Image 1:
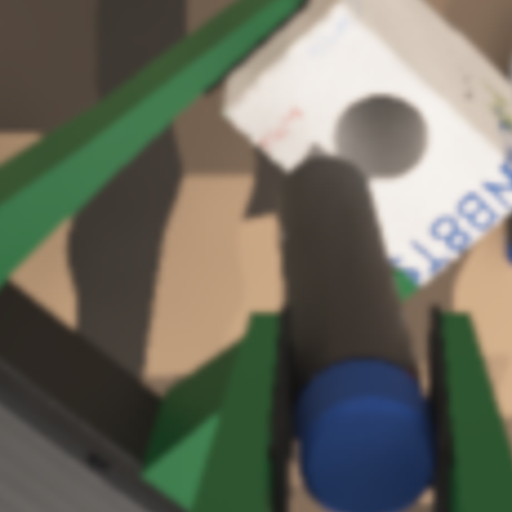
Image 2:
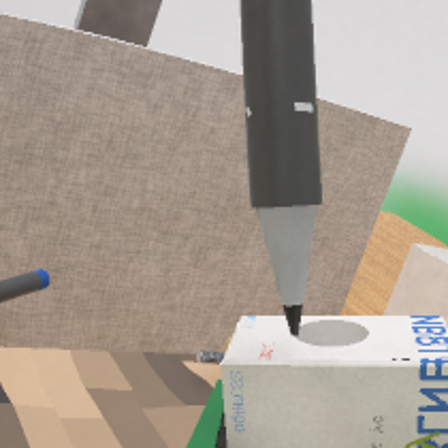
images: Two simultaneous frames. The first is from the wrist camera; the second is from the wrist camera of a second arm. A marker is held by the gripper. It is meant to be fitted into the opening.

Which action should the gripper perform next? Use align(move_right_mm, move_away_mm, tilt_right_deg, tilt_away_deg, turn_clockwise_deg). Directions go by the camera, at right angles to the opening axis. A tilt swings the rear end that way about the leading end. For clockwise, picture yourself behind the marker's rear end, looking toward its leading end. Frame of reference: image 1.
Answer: align(10.5, -0.6, -4, 9, 0)
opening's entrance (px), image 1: [381, 137]
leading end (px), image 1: [315, 146]
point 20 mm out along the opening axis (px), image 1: [382, 197]
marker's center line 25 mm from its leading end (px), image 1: [324, 199]
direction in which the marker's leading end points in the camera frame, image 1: [-0.10, -0.34, 0.94]
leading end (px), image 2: [294, 335]
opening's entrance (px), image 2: [331, 332]
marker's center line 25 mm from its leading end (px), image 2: [286, 209]
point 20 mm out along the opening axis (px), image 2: [331, 239]
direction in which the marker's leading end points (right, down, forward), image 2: [0.05, 0.98, 0.18]
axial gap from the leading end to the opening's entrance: 2.3 mm
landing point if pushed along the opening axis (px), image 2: [295, 346]
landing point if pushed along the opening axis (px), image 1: [315, 140]
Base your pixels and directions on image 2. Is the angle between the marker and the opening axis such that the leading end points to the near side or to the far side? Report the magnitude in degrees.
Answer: 10° to the near side
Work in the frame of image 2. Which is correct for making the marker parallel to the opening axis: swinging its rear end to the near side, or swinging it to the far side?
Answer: near side
